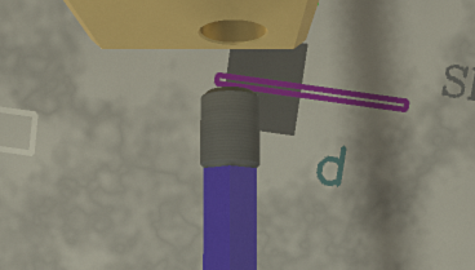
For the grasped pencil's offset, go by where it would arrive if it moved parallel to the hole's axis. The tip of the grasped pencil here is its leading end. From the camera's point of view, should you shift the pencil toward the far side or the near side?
The near side
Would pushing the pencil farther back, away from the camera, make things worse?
Yes
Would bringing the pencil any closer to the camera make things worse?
No
